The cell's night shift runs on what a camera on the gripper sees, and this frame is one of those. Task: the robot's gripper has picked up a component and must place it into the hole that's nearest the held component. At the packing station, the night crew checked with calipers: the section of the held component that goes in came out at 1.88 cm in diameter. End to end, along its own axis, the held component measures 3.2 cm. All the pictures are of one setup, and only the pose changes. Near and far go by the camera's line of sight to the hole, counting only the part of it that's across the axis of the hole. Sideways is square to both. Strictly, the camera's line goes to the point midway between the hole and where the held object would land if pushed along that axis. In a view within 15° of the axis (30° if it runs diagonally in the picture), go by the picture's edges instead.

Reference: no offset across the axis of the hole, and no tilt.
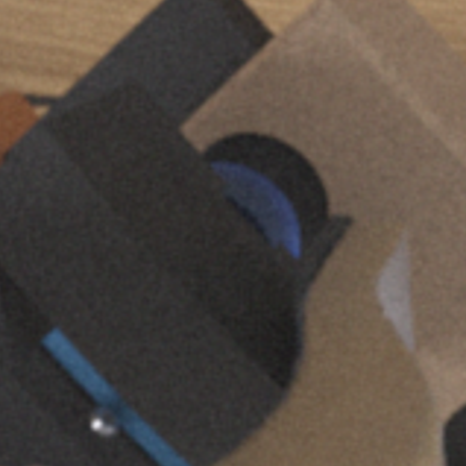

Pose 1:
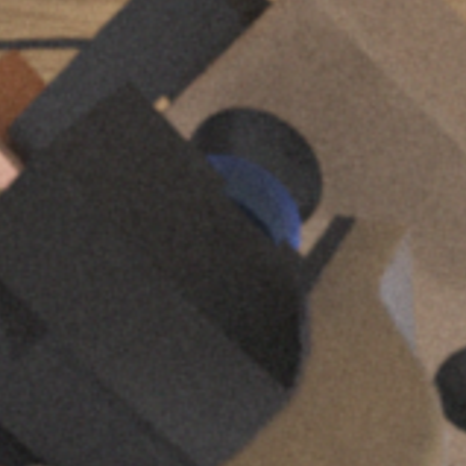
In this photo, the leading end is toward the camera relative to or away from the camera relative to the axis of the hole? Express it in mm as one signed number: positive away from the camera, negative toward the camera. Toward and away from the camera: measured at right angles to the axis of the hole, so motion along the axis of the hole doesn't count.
-3.1
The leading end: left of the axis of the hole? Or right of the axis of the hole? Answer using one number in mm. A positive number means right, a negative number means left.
1.2

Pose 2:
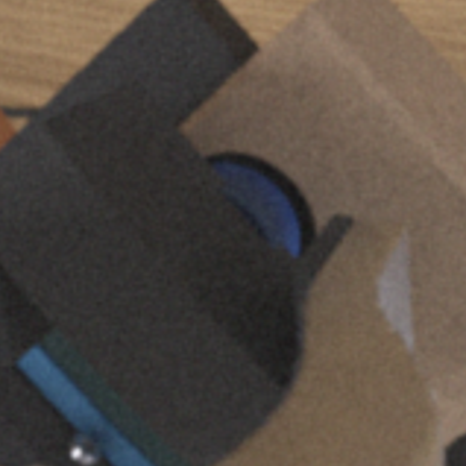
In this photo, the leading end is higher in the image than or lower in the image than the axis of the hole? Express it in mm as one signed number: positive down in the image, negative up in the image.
-0.6
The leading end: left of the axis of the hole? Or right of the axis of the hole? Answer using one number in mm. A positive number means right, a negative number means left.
-0.2
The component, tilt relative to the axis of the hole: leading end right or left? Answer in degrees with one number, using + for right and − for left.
0

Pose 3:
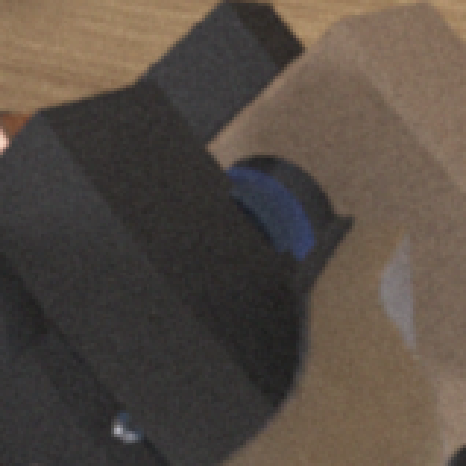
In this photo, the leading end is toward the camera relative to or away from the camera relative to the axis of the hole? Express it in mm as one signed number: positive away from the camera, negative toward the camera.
-3.8
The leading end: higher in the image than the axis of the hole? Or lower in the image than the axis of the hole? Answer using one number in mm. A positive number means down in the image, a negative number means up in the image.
-0.5
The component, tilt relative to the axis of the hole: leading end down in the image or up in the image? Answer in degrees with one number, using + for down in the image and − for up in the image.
-2

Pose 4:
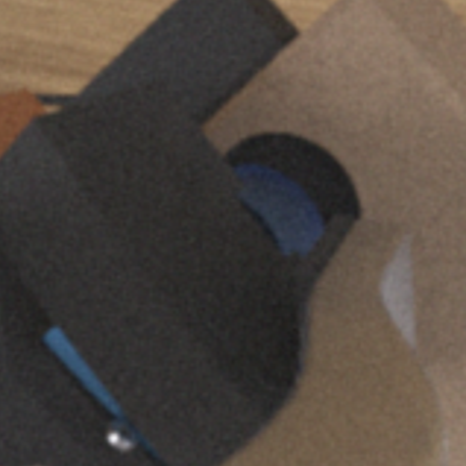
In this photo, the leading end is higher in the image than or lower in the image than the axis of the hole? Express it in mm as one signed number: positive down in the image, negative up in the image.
1.9
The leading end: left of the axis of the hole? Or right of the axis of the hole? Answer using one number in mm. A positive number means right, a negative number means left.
-1.4
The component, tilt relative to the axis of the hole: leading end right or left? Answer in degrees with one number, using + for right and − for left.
12

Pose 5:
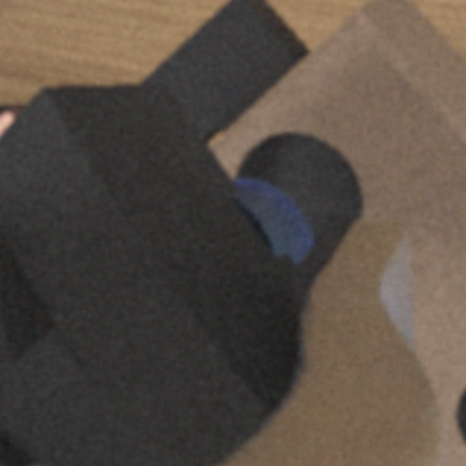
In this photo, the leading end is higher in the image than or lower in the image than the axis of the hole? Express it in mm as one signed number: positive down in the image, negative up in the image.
-1.9
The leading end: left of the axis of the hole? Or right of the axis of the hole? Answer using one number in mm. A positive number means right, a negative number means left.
2.3
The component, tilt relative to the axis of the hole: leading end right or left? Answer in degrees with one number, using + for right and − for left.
12

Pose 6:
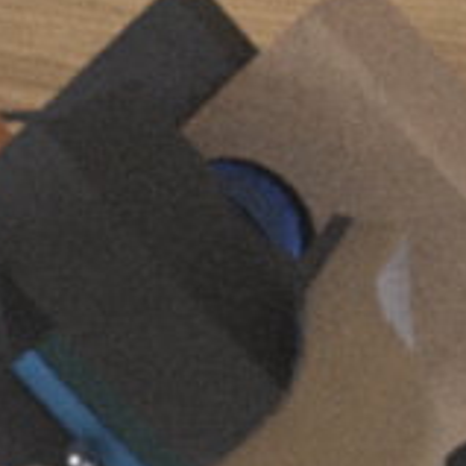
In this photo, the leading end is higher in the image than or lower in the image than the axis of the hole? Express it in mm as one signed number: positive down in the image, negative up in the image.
-0.7
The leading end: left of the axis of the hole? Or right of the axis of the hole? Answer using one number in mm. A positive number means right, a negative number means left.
-0.7
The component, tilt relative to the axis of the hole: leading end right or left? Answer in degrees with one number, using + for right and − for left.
0

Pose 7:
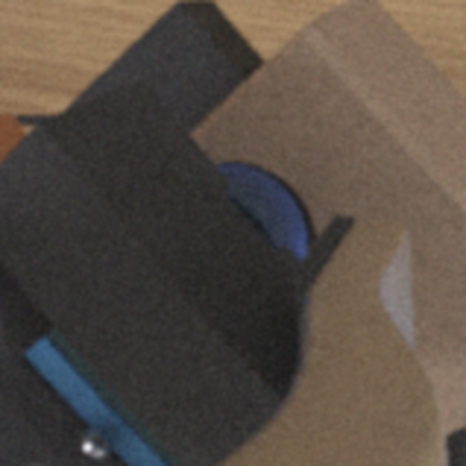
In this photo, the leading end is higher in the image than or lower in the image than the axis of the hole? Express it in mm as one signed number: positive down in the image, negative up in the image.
-3.9
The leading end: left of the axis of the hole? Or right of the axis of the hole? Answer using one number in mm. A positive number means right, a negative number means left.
3.1
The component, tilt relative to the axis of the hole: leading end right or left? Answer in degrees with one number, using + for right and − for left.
2
